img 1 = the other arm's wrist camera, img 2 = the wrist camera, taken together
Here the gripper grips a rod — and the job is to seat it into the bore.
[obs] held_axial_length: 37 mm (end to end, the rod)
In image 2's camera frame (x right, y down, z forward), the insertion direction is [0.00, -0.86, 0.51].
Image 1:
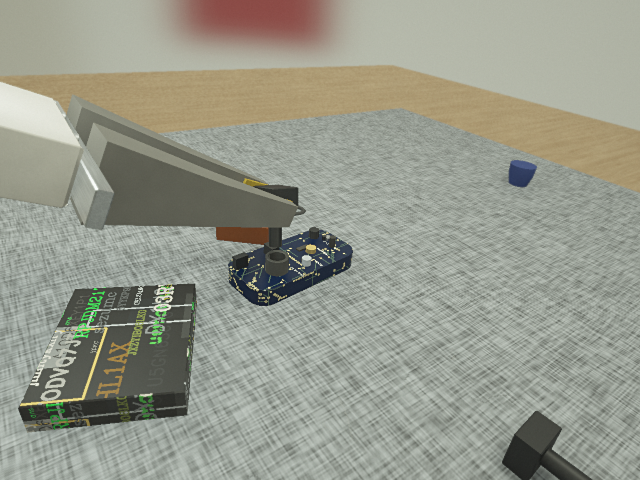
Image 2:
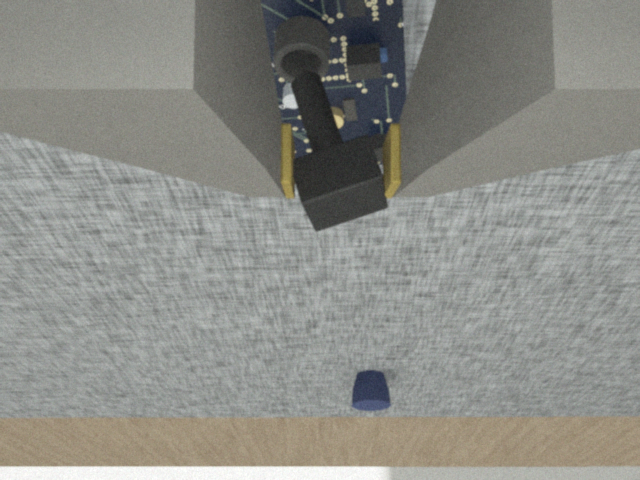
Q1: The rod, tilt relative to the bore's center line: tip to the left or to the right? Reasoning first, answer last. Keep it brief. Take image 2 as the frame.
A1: Tip at (305, 82)
30 mm back along its center line: (338, 180)
If it were straight, that would be at (303, 175)
The difference has a component of 35.9 px to the right
At about 4.12 px/mm, that's 35.9 / 4.12 = 8.7 mm
Its tail end leans asin(8.7 / 30) = 17° that way, so its tip points to the left
=> Left
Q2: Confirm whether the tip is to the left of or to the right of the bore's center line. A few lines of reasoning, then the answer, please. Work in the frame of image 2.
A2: Tip at (305, 82), bore at (301, 65)
Gap along the axis ≈ 6.9 mm
Pushed straight in, it lands at (306, 63)
Its miss has a component of 5.0 px to the right
Scale that way ≈ 3.73 px/mm
Offset = 5.0 / 3.73 = 1.3 mm
=> Right
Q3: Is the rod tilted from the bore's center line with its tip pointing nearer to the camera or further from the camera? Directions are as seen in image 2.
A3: Nearer
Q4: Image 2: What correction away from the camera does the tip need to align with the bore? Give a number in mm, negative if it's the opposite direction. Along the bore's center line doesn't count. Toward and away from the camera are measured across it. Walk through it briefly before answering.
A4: Image 2: tip at (305, 82), bore at (301, 65)
Image 1: tip at (275, 245), bore at (277, 255)
Let g be the gap along the axis, d the offset away from image 2's camera, and s the offset to the right in image 2
s ≈ 1.3 mm
In image 2 it looks 4.2 mm out along the axis: 0.71 g + 0.71 d = 4.2
In image 1 it looks -1.4 mm across the axis (right is positive): 0.89 d - 0.46 s = -1.4
Solving: g = 6.8 mm, d = -0.9 mm
=> 0.9
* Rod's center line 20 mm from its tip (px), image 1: (275, 214)
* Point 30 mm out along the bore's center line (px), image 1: (278, 213)
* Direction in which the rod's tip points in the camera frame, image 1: [-0.03, 0.98, 0.20]
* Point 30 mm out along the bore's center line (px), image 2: (298, 154)
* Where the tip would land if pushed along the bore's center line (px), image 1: (275, 255)
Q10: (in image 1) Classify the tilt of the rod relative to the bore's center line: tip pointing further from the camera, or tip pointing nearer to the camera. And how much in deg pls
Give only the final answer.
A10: 18° nearer
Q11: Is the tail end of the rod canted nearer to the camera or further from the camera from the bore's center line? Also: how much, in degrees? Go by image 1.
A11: 18° further
